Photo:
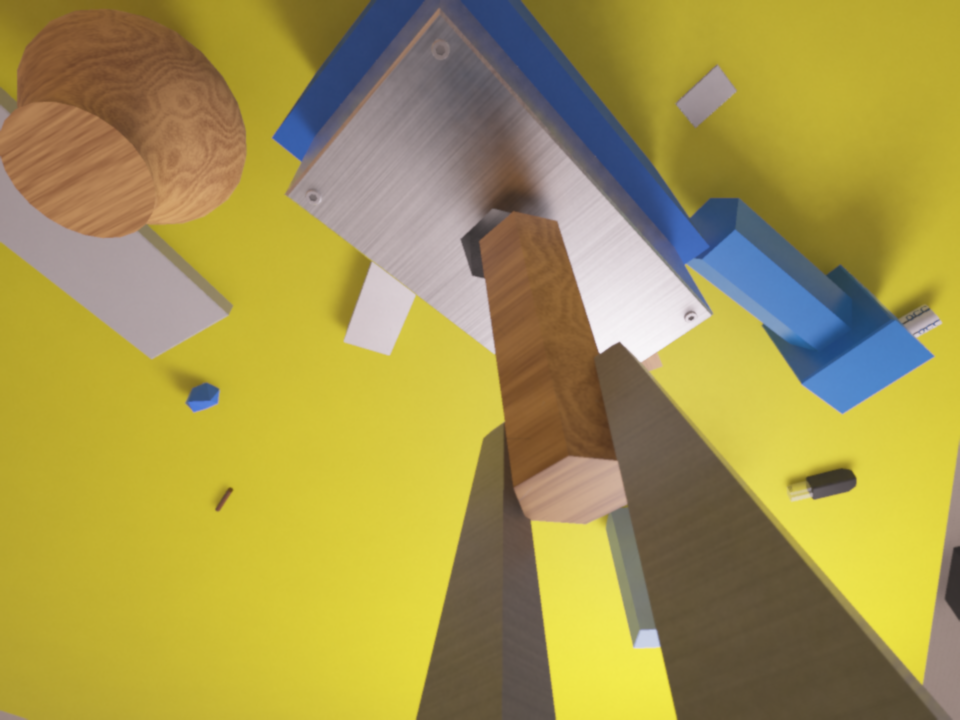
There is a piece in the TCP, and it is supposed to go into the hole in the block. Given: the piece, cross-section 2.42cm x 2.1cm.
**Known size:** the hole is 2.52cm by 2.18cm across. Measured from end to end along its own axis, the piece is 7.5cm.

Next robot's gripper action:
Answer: Tilt the piece's back end 5 deg towards the camera, pivoting on its tip. Shift the piece 5.2 mm left and 2.7 mm away from the camera. Then push it straight in.
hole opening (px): (503, 248)
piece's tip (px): (522, 249)
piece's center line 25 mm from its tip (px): (536, 310)
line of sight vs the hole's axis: 30 deg
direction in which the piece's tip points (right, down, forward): [-0.08, -0.71, 0.70]
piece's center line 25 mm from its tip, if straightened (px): (532, 302)
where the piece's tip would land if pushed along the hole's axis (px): (520, 237)
